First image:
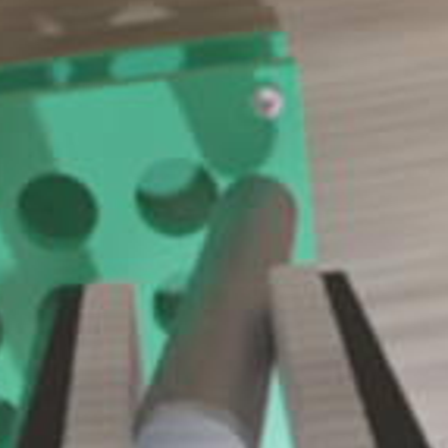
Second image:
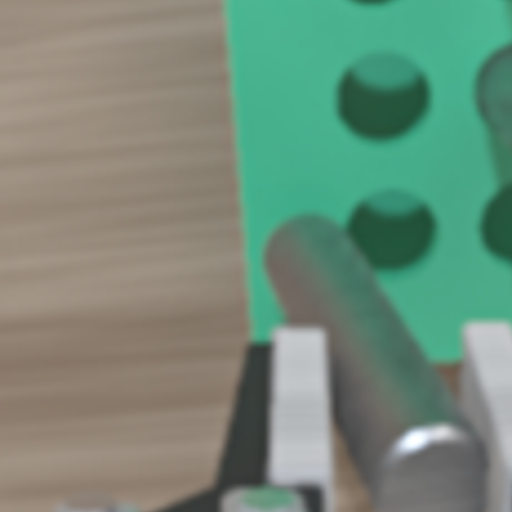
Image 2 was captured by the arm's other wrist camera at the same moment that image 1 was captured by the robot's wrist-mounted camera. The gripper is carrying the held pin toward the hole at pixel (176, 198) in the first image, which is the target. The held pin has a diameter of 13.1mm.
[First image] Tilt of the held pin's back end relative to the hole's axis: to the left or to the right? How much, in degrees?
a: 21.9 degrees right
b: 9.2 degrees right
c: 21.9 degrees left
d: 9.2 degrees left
d

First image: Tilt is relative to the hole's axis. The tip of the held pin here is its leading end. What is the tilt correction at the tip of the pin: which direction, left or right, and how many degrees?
Left, 9.2°

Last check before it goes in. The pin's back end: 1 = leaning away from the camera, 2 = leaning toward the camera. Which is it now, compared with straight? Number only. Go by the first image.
2
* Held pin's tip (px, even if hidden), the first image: [258, 211]
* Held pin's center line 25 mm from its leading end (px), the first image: [241, 274]
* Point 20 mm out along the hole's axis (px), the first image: [177, 248]
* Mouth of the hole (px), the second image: [391, 235]
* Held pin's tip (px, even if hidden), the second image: [306, 255]
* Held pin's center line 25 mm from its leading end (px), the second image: [342, 319]
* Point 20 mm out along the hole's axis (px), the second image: [402, 275]
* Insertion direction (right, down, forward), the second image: [0.11, -0.26, 0.96]
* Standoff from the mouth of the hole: 8.7 mm
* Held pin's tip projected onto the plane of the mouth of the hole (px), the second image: [305, 238]
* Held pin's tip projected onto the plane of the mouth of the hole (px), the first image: [254, 191]
